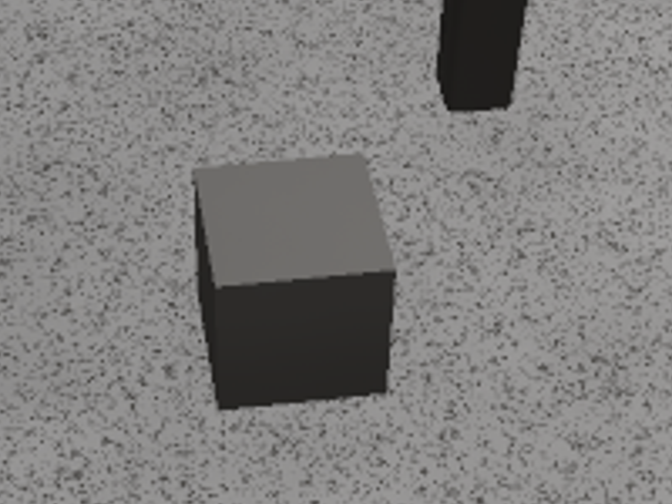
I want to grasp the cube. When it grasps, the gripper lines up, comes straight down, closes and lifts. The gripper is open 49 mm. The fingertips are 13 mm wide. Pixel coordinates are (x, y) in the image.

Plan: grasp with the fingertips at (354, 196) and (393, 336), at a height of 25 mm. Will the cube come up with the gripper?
Yes
